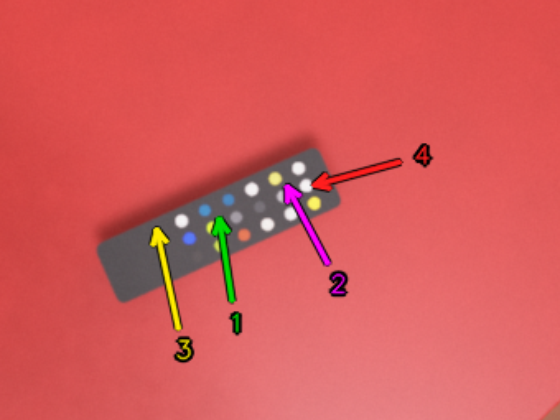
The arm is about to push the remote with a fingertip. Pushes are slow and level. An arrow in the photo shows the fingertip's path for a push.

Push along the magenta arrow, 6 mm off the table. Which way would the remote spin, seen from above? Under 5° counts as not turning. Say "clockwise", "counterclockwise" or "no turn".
counterclockwise
